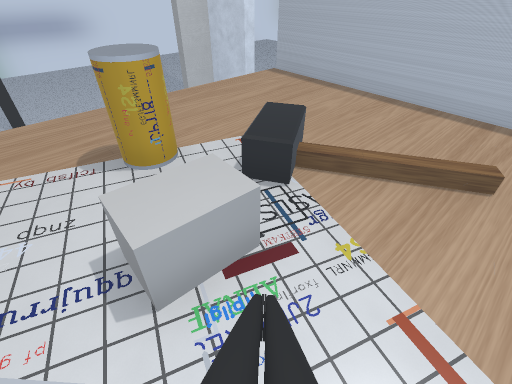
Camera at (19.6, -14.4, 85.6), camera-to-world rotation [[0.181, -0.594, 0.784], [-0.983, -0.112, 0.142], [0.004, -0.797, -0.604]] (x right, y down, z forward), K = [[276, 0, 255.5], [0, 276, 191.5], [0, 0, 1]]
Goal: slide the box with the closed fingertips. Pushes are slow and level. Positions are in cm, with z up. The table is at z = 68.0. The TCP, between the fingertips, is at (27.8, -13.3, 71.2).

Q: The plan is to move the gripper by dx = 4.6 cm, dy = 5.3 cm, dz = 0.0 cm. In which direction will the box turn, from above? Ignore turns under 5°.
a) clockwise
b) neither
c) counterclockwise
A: b
